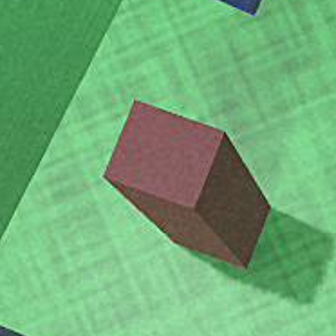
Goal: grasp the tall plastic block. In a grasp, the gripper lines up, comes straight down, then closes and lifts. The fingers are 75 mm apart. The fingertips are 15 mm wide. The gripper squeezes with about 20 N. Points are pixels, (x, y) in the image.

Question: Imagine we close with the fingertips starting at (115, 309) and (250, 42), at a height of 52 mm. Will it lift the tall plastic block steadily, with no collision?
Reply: Yes.
